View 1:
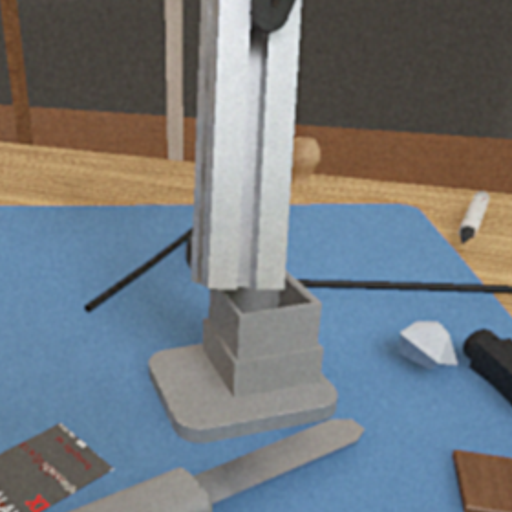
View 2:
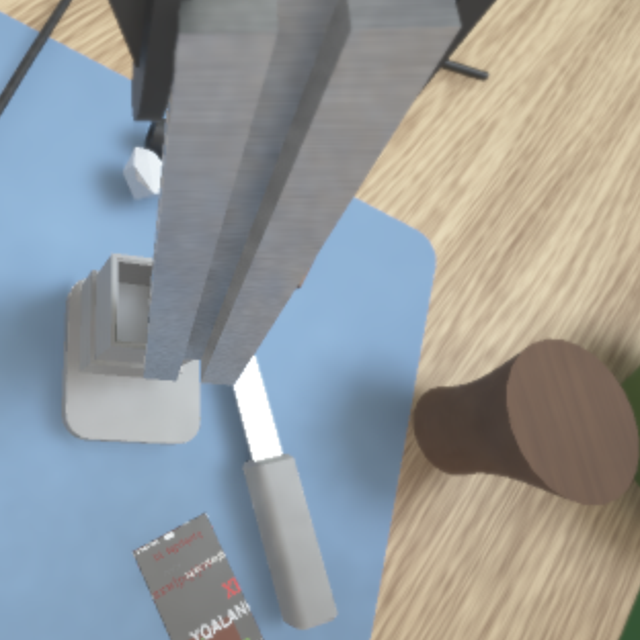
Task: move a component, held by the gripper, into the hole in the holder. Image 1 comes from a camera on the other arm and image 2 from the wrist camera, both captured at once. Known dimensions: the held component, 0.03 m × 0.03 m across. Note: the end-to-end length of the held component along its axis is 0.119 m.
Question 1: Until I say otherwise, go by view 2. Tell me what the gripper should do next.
Tilt the component's tail end 19° right and 9° down in the image, pivoting on its leading end. Twist it 6° counterclockwise, as seen from its tail end. Shift the component 7.3 mm left and 16.4 mm up in the image. Then guide it straight in.

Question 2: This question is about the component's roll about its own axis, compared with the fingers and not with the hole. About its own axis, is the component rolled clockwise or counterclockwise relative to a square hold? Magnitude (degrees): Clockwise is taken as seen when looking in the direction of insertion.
Clockwise, 7°
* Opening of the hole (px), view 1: (263, 290)
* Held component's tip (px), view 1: (235, 284)
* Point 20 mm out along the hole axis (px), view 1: (265, 247)
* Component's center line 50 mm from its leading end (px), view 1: (241, 159)
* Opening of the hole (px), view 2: (158, 303)
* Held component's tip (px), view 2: (190, 341)
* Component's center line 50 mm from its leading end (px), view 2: (214, 260)
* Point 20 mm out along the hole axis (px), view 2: (182, 283)
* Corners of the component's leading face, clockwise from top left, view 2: (148, 301), (234, 305), (234, 385), (143, 378)
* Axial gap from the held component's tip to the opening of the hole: 8.9 mm
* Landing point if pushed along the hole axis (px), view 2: (178, 347)
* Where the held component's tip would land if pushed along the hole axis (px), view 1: (234, 304)
